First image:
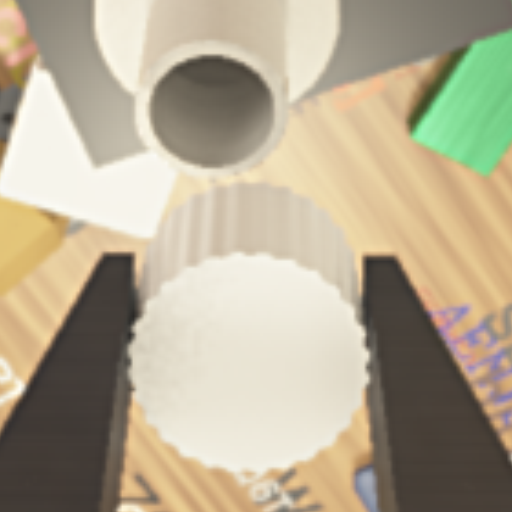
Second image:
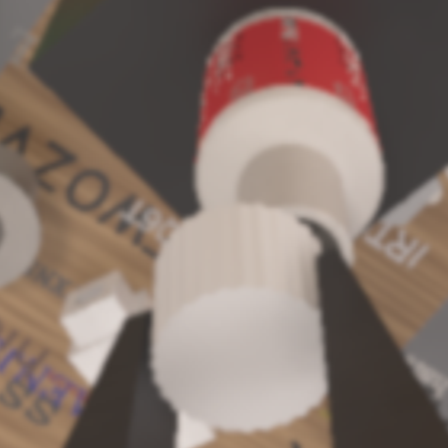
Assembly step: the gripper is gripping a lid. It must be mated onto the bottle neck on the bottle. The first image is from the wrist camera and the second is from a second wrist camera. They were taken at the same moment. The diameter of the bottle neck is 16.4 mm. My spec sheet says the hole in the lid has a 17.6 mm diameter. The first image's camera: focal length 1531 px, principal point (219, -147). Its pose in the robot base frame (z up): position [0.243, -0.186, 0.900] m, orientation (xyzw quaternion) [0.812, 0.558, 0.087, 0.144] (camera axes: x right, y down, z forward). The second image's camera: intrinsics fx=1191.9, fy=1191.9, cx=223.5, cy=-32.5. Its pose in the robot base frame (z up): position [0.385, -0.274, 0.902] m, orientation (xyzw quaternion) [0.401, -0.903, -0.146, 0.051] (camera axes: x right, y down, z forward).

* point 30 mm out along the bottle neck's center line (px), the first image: (203, 280)
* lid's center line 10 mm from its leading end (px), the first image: (248, 334)
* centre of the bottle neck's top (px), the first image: (211, 112)
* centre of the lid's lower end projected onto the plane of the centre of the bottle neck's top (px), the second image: (241, 209)
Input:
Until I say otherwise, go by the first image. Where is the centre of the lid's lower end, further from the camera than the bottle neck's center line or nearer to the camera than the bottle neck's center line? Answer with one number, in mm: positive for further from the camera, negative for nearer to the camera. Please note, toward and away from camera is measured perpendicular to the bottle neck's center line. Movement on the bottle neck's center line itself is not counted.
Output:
10
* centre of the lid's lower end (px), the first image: (249, 281)
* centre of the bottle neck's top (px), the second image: (294, 259)
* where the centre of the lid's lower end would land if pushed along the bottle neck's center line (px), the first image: (249, 193)
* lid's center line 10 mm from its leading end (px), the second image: (243, 328)
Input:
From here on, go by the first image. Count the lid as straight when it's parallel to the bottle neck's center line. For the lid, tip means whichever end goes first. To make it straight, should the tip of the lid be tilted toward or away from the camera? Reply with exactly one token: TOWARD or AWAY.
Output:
TOWARD
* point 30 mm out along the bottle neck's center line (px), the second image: (302, 399)
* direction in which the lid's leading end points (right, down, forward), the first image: [0.02, -0.20, 0.98]
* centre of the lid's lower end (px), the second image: (240, 273)
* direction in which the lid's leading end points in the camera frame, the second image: [-0.03, -0.42, 0.91]
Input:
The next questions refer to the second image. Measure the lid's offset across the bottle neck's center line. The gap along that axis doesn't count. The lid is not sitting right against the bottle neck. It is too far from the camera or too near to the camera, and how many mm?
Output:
Too near to the camera, by 8 mm.
